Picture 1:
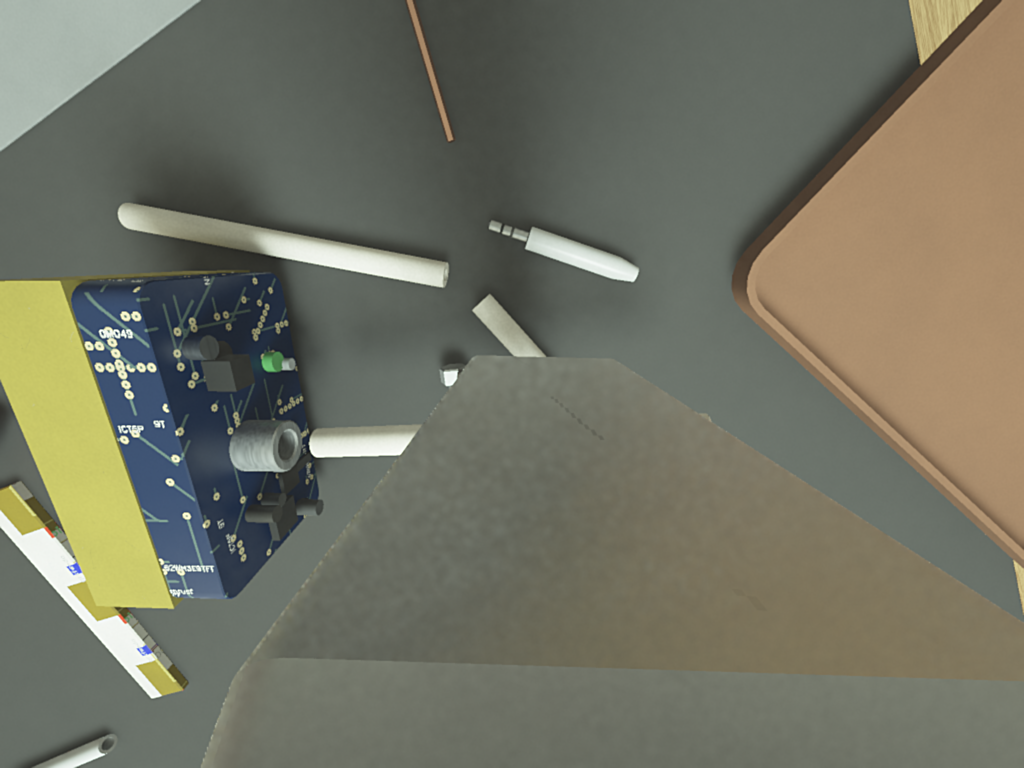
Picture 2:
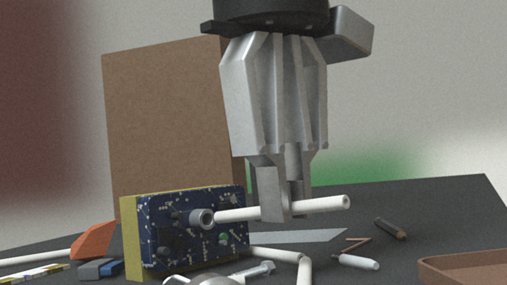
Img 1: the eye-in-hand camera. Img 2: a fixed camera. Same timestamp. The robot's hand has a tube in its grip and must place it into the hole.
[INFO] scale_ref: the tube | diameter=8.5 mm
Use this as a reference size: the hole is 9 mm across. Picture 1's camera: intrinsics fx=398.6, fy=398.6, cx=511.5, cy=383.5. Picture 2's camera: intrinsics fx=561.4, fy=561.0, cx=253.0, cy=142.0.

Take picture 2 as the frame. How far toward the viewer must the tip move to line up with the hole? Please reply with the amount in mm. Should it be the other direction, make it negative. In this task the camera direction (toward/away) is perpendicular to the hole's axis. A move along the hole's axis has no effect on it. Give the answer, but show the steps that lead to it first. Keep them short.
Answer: Picture 2: tip at (218, 217), hole at (207, 219)
Picture 1: tip at (318, 442), hole at (288, 445)
Let g be the gap along the axis, d the offset away from picture 2's camera, and s the offset downward in picture 2
s ≈ -1.4 mm
In picture 2 it looks 7.6 mm out along the axis: 0.61 g + 0.79 d = 7.6
In picture 1 it looks 7.9 mm out along the axis: 0.85 g - 0.17 d + 0.5 s = 7.9
Solving: g = 10.4 mm, d = 1.6 mm
Answer: 1.6

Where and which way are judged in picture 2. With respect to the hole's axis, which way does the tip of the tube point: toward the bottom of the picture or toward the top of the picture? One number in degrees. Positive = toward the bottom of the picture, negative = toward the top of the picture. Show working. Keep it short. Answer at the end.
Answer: Tip at (218, 217)
50 mm back along its center line: (270, 211)
If it were straight, that would be at (266, 217)
The difference has a component of 6.7 px toward the top of the picture
At about 1.54 px/mm, that's 6.7 / 1.54 = 4.4 mm
Its back end leans asin(4.4 / 50) = 5° that way, so its tip points toward the bottom of the picture
Answer: 5

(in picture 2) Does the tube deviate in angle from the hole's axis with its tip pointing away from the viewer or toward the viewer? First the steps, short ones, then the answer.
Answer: If it were straight, the tube would be seen about 39° from end-on
It's seen about 43° from end-on
Its back end leans 43 - 39 = 4° away from the viewer, so its tip points toward the viewer
Answer: Toward
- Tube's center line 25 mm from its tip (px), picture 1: (398, 439)
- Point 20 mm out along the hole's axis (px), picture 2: (225, 219)
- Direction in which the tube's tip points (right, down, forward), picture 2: [-0.72, 0.17, 0.67]
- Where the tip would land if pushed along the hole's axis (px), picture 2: (209, 217)
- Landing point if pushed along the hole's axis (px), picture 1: (284, 442)
